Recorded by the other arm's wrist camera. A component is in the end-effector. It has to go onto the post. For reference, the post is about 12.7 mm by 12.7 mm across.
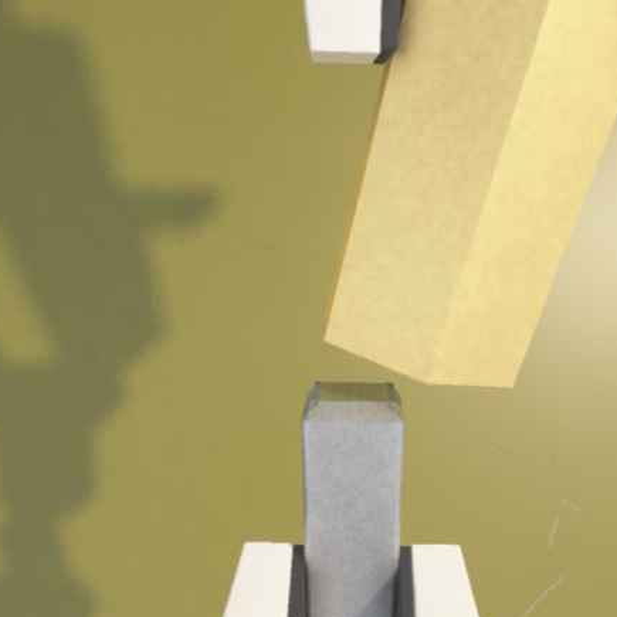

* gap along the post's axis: 5 mm
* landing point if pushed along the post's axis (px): (412, 387)

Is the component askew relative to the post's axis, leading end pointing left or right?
left

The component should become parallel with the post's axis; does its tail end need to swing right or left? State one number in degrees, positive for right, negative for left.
-14
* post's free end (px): (353, 391)
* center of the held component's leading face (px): (413, 350)

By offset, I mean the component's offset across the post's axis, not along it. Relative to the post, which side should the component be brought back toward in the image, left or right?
Left
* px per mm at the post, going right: 7.8

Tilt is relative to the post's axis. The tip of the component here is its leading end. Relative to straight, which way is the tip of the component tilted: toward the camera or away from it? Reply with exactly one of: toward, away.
away

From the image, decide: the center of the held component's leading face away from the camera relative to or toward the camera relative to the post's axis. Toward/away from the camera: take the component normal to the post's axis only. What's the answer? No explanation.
away

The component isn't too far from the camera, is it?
Yes, it is.

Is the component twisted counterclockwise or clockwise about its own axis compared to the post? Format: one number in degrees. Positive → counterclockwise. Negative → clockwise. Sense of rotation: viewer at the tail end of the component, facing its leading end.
2
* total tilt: 14 deg
